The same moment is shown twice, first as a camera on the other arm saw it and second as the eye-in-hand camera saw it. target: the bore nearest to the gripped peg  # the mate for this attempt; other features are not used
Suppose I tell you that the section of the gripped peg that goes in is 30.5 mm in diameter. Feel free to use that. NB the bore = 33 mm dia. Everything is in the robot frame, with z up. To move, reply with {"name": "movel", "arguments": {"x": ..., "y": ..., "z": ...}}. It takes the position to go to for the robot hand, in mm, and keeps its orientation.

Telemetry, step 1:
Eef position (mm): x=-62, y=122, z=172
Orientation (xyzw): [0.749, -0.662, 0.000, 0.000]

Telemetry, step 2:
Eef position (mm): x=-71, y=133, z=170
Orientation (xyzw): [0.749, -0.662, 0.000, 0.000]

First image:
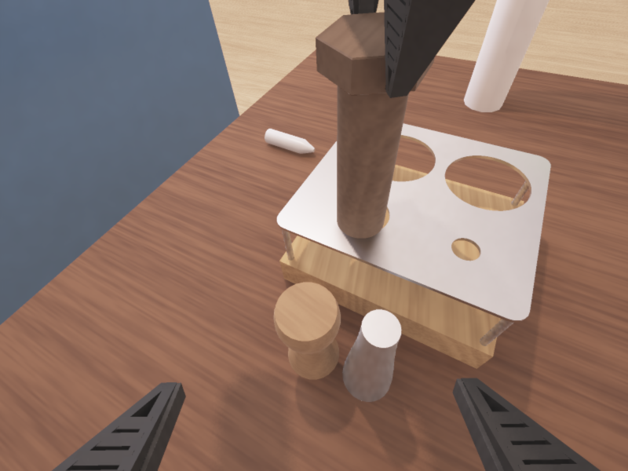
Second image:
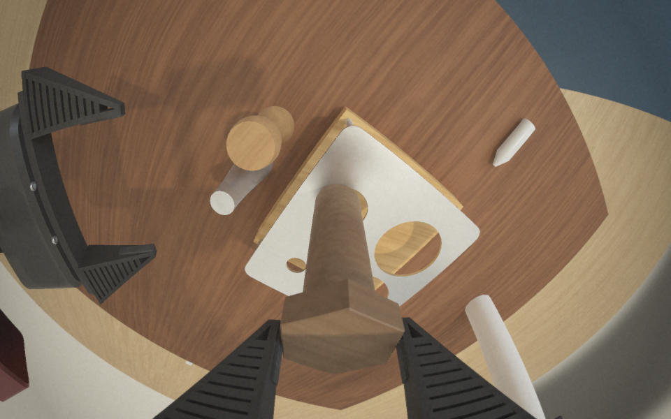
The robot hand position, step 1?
x=-62, y=122, z=172
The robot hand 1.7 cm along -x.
{"name": "movel", "arguments": {"x": -88, "y": 133, "z": 170}}
